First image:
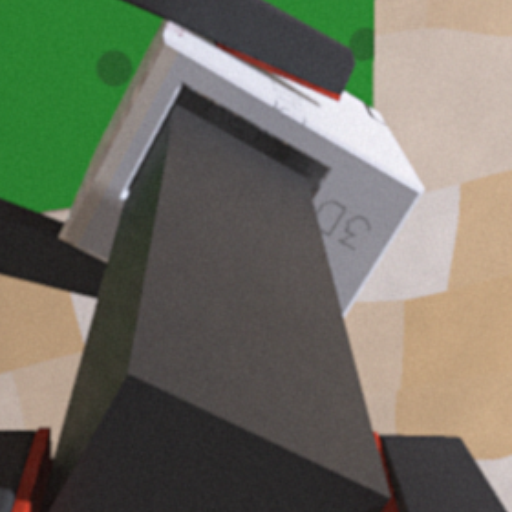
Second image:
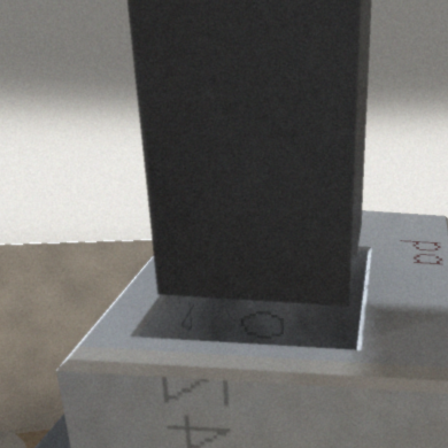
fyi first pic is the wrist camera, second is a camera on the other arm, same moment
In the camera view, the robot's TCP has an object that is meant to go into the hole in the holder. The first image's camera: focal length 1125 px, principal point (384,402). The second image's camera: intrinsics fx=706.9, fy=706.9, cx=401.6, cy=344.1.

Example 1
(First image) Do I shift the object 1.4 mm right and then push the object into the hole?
Yes. It's already straight, so go ahead.
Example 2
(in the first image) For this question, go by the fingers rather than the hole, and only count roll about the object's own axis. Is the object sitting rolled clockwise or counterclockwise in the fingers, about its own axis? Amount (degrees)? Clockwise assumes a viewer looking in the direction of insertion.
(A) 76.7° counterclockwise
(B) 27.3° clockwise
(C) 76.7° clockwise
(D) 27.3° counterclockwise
B
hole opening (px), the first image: (226,183)
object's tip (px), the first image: (216,189)
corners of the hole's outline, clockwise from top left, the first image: (182,84), (328,169), (266,274), (122,197)
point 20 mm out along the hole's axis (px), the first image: (226,224)
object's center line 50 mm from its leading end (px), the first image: (214,323)
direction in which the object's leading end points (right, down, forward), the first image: [-0.13, -0.44, 0.89]
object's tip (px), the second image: (274,254)
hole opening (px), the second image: (269,284)
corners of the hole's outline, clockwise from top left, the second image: (204,237), (368,247), (356,348), (135,334)
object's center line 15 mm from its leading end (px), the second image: (271,85)
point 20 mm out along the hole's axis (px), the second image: (264,65)
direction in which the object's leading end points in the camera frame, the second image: [-0.07, 0.88, 0.47]
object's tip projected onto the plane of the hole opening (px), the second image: (274,290)
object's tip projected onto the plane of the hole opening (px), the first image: (216,183)
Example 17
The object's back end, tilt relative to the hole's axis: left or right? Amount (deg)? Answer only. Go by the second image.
right, 0.1°
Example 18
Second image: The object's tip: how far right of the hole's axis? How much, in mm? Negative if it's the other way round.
0.4
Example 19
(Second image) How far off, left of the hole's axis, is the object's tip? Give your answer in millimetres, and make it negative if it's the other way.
-0.4
